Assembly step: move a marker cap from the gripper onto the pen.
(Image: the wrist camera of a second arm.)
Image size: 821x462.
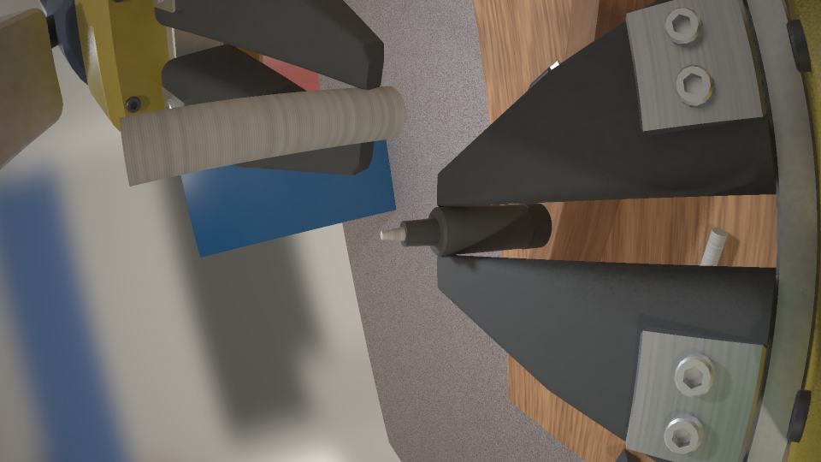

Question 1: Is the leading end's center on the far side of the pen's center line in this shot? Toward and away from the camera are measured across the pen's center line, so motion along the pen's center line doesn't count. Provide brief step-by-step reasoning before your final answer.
Leading end at [390, 112], pen at [381, 235]
Gap along the axis ≈ 1.7 mm
Pushed straight on, it lands at [399, 112]
Its miss has a component of 20.4 px towards the camera
Scale that way ≈ 1.39 px/mm
Offset = 20.4 / 1.39 = 14.7 mm
Final answer: No
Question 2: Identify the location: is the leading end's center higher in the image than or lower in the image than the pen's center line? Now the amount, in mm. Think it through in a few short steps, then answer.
Leading end at [390, 112], pen at [381, 235]
Gap along the axis ≈ 1.7 mm
Pushed straight on, it lands at [399, 112]
Its miss has a component of 122.2 px up in the image
Scale that way ≈ 4.95 px/mm
Offset = 122.2 / 4.95 = 24.7 mm
Final answer: 24.7 mm higher
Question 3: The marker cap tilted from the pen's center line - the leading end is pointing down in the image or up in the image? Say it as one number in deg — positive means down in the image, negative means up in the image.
-8
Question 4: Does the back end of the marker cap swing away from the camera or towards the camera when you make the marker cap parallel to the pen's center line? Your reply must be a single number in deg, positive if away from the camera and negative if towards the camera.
19
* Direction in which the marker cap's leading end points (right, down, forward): [0.78, -0.24, 0.58]
